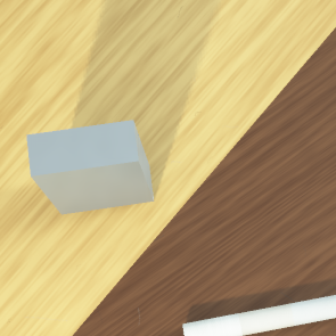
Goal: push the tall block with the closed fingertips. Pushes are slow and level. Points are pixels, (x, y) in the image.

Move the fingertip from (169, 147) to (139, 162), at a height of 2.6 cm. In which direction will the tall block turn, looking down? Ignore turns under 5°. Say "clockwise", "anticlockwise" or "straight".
straight
